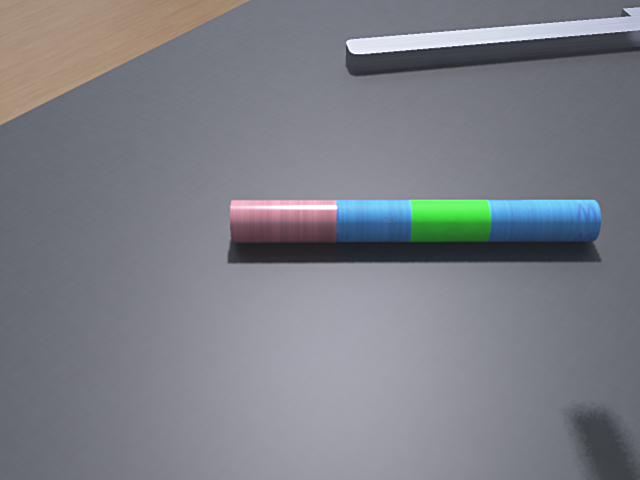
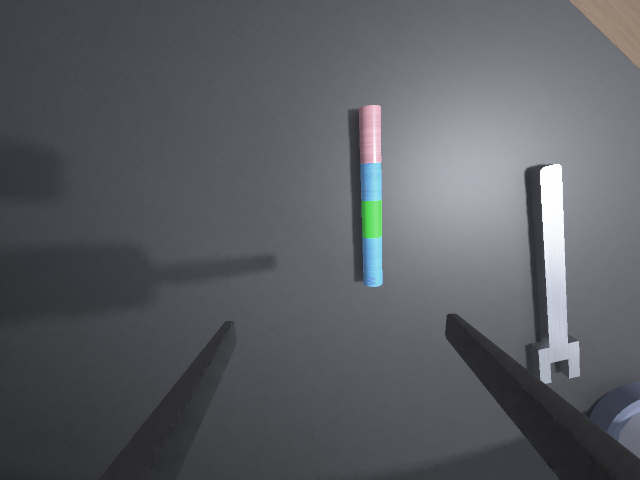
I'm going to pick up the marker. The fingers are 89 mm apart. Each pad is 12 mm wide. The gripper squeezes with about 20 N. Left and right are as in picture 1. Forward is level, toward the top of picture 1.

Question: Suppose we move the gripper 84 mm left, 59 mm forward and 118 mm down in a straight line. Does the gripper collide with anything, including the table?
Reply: No.
